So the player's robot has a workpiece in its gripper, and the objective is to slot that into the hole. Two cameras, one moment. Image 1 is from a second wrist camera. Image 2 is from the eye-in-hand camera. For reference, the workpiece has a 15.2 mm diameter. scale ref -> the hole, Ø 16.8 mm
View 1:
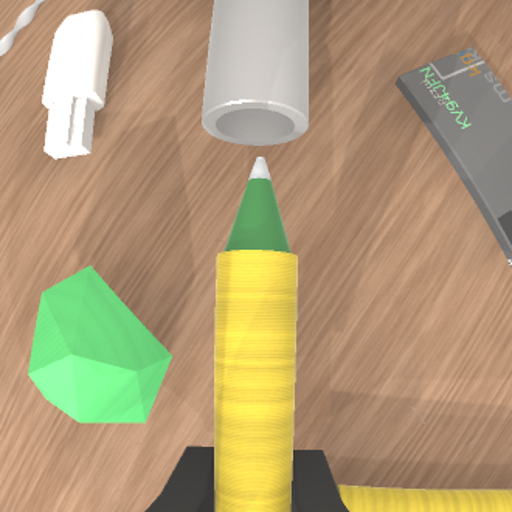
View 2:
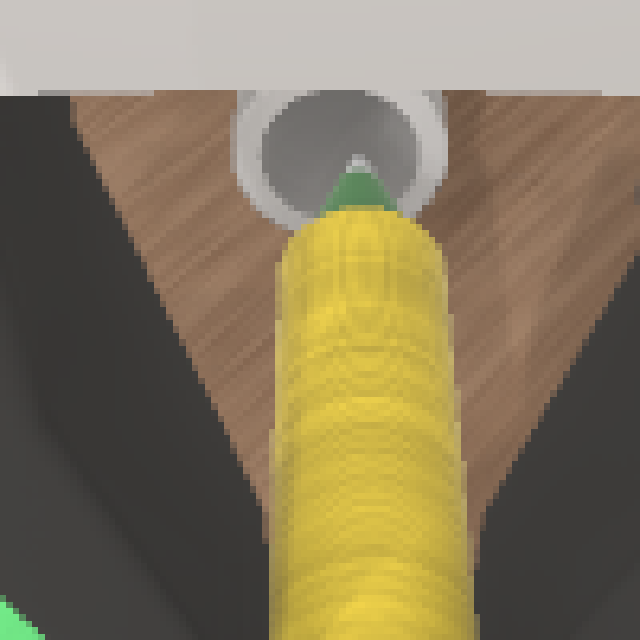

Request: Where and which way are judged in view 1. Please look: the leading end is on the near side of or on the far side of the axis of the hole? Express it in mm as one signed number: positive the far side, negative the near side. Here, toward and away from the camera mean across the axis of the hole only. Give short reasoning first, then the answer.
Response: View 1: leading end at (260, 158), hole at (255, 126)
View 2: leading end at (358, 162), hole at (340, 156)
Let g be the gap along the axis, d the offset away from view 1's camera, and s the offset to the right in view 1
s ≈ 1.4 mm
In view 1 it looks 6.4 mm out along the axis: 0.9 g + 0.43 d = 6.4
In view 2 it looks 0.7 mm out along the axis: 0.53 g + 0.85 d + 0.06 s = 0.7
Solving: g = 9.6 mm, d = -5.3 mm
Answer: -5.3
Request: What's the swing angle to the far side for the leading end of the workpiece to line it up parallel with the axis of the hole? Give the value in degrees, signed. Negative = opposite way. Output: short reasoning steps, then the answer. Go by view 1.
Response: If it were straight, the workpiece would be seen about 69° from end-on
It's seen about 69° from end-on
Its rear end leans 69 - 69 = 0°
Answer: 0
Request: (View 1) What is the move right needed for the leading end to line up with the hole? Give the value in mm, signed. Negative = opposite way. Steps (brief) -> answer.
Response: Leading end at (260, 158), hole at (255, 126)
Gap along the axis ≈ 9.5 mm
Pushed straight in, it lands at (262, 115)
Its miss has a component of 6.7 px right
Scale that way ≈ 4.85 px/mm
Offset = 6.7 / 4.85 = 1.4 mm
Answer: -1.4
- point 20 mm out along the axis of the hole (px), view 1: (251, 215)
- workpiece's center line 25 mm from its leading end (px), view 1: (256, 284)
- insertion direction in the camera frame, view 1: [0.02, -1.00, -0.01]
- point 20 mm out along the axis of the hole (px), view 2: (342, 264)
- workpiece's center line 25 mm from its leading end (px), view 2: (363, 311)
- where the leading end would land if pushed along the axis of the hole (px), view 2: (356, 114)
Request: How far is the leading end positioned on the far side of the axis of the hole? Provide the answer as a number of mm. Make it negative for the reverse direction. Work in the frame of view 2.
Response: -5.1
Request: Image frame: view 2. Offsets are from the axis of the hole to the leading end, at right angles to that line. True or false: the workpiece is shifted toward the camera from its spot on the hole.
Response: True
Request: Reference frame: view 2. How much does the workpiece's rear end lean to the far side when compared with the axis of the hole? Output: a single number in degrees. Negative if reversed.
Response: 0
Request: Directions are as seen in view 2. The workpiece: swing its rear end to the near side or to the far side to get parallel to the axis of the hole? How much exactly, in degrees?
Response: 0°
